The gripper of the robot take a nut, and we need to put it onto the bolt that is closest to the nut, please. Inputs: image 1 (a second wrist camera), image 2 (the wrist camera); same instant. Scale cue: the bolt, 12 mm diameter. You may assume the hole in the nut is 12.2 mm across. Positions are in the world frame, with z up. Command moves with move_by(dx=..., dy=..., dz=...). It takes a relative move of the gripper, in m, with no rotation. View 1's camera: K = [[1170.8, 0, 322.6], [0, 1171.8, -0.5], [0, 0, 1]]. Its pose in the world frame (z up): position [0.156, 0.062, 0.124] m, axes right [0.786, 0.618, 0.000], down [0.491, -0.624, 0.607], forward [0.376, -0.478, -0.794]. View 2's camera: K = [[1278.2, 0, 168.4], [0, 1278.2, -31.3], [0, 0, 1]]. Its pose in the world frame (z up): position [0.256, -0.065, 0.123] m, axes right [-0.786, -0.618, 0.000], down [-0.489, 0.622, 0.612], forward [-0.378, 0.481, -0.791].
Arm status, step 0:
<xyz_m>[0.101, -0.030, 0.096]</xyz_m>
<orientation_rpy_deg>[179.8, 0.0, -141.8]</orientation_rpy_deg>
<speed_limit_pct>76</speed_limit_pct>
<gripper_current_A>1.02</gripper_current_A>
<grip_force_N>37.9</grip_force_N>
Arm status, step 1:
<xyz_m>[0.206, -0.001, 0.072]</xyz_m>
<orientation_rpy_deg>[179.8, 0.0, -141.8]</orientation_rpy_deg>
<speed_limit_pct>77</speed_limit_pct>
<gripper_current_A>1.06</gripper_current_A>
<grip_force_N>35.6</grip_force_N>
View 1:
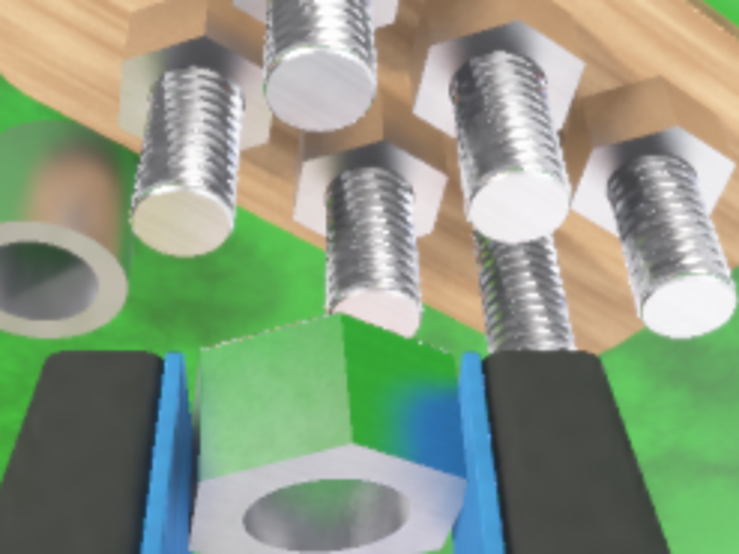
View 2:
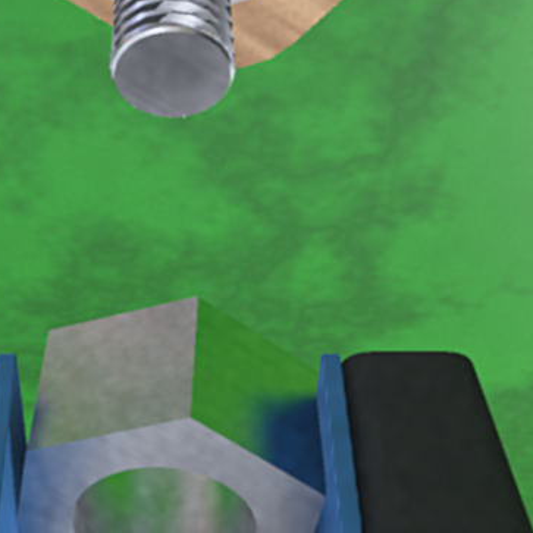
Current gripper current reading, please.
1.06 A

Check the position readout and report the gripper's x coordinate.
0.206
